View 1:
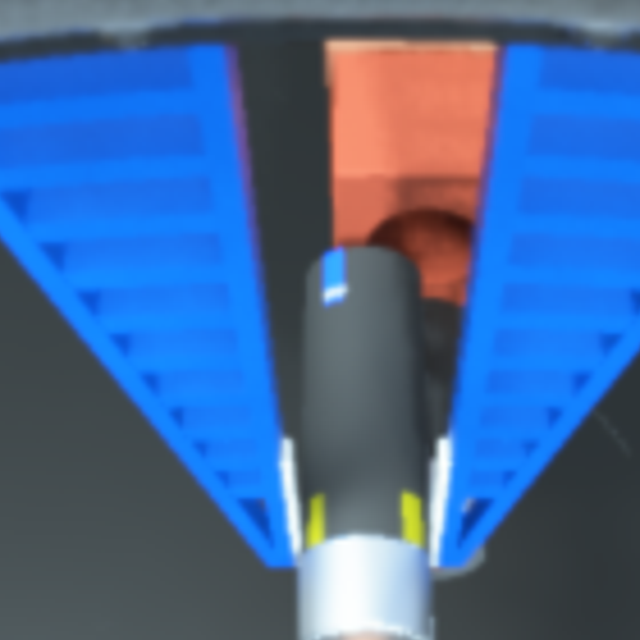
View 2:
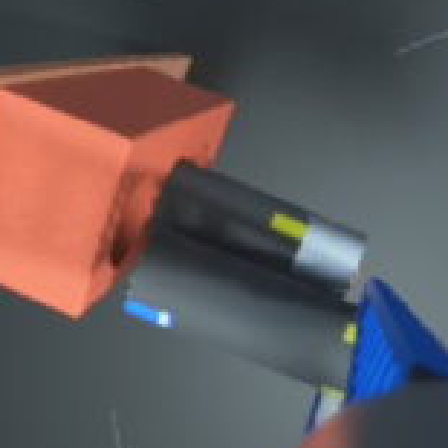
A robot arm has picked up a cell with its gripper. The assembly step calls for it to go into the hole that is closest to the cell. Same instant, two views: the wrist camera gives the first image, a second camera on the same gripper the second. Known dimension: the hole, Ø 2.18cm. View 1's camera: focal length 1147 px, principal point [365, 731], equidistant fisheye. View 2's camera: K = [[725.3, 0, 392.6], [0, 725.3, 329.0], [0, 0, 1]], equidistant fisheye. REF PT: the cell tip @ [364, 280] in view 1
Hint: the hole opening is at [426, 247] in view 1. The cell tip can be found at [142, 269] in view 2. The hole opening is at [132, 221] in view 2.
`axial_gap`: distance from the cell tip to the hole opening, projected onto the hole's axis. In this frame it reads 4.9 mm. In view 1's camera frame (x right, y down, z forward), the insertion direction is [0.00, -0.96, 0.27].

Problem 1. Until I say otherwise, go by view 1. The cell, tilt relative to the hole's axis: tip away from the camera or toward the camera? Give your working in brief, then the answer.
Tip at [364, 280]
50 mm back along its center line: [365, 531]
If it were straight, that would be at [364, 527]
The difference has a component of 4.5 px away from the camera
At about 2.72 px/mm, that's 4.5 / 2.72 = 1.7 mm
Its rear end leans asin(1.7 / 50) = 2° that way, so its tip points toward the camera
Answer: toward

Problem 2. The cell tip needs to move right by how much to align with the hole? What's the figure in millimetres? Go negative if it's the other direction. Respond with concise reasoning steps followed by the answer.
Tip at [364, 280], hole at [426, 247]
Gap along the axis ≈ 4.9 mm
Pushed straight in, it lands at [364, 259]
Its miss has a component of 61.9 px left
Scale that way ≈ 5.56 px/mm
Offset = 61.9 / 5.56 = 11.1 mm
Answer: 11.1

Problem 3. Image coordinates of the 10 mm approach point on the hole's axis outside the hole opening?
[427, 290]

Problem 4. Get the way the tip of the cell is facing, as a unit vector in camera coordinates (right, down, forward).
[0.00, -0.97, 0.24]

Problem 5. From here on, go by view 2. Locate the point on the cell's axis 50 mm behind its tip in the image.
[346, 350]

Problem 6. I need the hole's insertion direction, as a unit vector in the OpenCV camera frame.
[-0.91, -0.38, -0.15]

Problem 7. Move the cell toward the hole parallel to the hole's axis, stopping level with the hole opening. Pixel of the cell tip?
[123, 261]

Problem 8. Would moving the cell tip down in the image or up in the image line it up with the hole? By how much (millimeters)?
up, 8.9 mm

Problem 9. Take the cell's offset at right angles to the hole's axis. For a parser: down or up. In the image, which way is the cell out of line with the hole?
down
